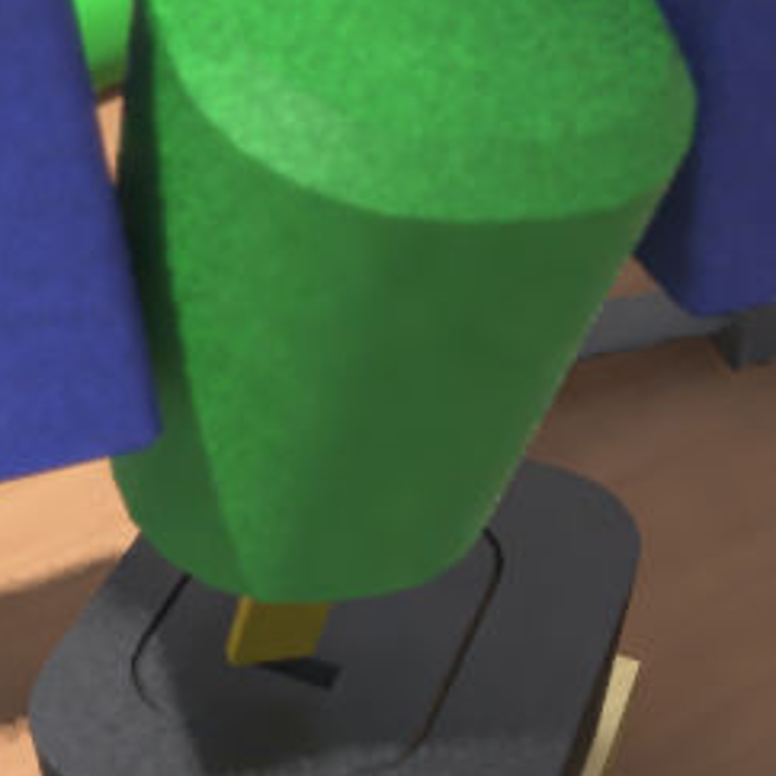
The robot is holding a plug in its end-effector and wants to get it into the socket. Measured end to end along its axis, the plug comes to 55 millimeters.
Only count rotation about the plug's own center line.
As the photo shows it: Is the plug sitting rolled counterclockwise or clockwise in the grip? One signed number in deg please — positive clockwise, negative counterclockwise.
2
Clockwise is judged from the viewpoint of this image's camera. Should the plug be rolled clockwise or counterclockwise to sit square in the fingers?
Counterclockwise
